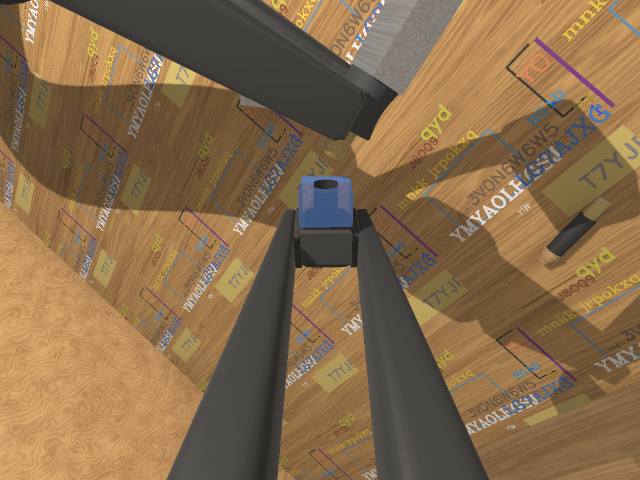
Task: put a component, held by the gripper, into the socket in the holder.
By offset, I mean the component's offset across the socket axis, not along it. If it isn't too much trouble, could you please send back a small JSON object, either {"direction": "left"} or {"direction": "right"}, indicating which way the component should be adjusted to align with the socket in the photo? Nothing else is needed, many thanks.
{"direction": "left"}

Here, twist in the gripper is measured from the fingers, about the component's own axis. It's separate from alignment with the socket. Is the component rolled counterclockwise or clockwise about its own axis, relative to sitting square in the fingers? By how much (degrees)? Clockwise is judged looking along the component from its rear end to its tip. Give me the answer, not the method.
28.5 degrees counterclockwise

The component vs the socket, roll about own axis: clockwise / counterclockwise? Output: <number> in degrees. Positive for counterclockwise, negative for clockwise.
16.7

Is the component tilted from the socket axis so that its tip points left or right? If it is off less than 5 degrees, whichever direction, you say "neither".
Left

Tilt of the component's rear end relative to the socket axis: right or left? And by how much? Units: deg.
31.1 degrees right
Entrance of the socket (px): [325, 184]
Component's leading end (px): [330, 153]
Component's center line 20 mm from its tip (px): [368, 89]
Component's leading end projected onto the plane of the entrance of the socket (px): [330, 184]
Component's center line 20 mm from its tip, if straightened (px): [330, 77]
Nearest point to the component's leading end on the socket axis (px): [325, 153]
